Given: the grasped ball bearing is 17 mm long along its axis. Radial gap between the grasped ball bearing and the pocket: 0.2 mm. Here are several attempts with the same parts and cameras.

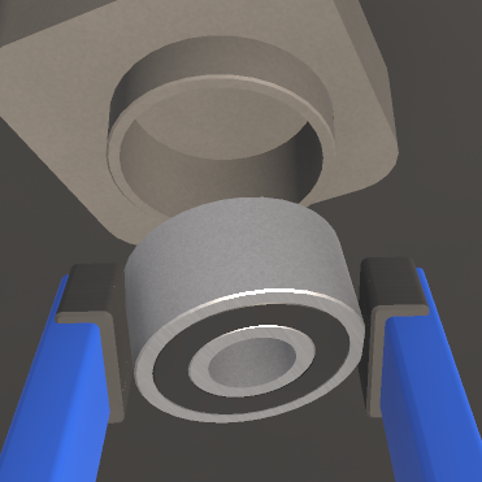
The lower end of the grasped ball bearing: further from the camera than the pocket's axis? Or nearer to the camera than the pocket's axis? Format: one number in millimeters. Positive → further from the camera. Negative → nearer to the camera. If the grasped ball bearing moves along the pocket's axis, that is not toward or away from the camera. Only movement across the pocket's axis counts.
-1.9
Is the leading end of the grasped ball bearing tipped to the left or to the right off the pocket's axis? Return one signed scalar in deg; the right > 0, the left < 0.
-9
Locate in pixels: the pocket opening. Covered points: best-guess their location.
(221,163)

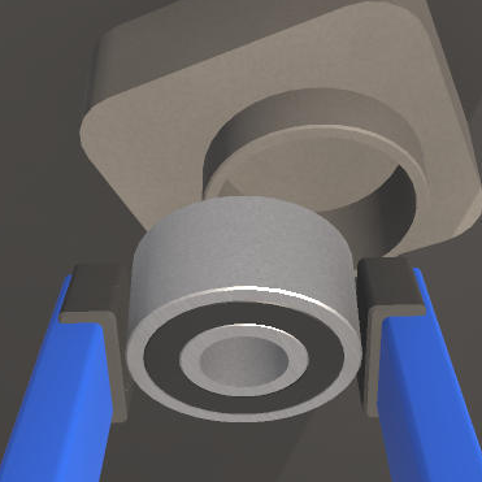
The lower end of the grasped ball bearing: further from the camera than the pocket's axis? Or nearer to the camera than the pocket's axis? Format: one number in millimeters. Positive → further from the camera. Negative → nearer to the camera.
-6.7
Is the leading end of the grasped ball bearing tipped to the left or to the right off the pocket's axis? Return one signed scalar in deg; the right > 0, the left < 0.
0
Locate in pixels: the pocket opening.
(315,213)

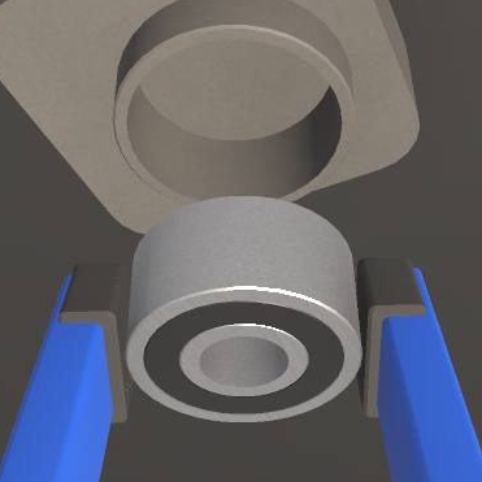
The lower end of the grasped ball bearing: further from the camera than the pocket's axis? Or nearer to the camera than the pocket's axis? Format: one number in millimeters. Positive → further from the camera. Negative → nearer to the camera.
9.4
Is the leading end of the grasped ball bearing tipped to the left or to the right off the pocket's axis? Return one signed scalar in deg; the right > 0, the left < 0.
0
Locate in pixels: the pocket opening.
(234,130)

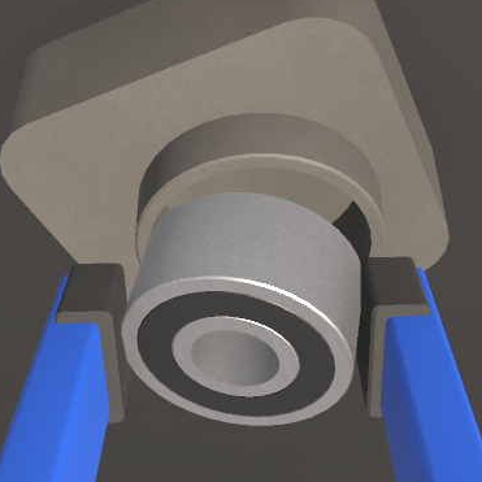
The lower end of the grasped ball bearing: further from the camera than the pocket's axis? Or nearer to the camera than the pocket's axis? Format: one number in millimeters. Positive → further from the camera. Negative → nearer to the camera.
1.8
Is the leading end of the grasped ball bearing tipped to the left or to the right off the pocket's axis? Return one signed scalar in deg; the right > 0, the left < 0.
10
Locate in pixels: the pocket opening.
(260,250)

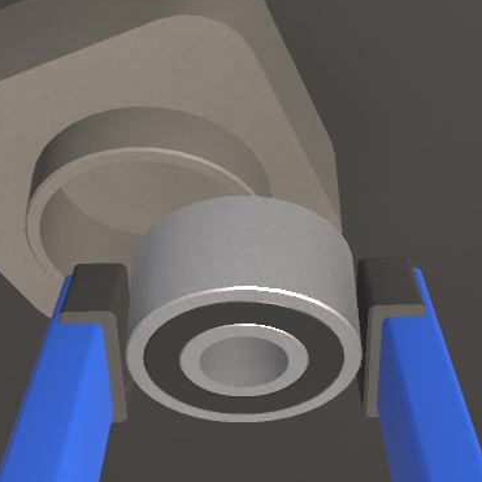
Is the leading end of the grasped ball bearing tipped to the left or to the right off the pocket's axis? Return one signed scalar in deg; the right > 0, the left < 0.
0
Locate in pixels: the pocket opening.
(149,241)
